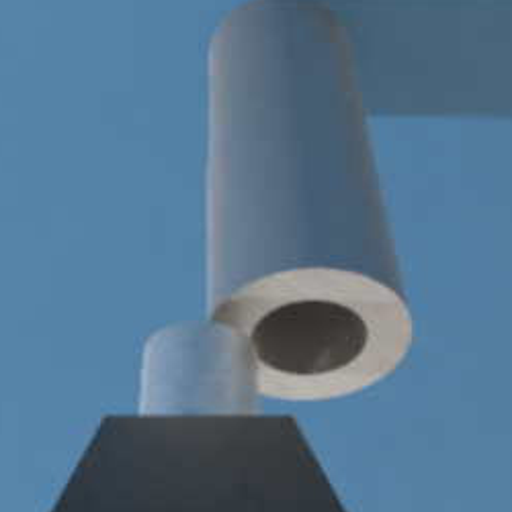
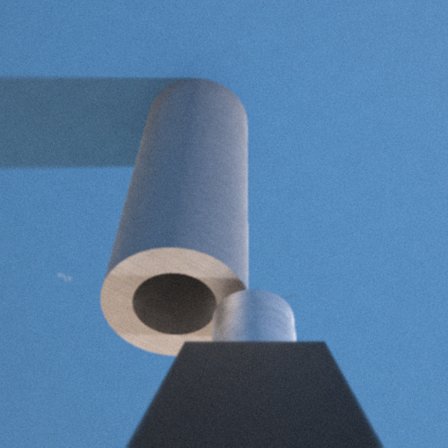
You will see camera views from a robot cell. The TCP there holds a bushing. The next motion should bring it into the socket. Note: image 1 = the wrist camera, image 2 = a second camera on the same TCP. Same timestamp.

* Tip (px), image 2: (253, 321)
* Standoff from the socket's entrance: 0.002 m
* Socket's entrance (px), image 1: (309, 339)
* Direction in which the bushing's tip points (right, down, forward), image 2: [-0.02, -0.49, 0.87]
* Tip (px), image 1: (200, 354)
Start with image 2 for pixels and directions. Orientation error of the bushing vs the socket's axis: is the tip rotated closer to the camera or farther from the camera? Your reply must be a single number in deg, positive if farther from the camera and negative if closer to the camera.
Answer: 4.5
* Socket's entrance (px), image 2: (174, 305)
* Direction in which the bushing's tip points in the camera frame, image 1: [0.02, -0.72, 0.69]
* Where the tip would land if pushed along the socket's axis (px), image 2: (252, 307)
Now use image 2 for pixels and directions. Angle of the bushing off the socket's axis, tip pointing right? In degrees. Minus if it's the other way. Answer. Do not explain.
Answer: -0.4
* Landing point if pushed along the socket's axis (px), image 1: (201, 333)
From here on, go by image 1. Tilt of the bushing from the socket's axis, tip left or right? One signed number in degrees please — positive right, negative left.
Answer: 1.0
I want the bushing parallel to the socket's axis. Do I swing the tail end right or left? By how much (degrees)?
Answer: 1.0 deg right
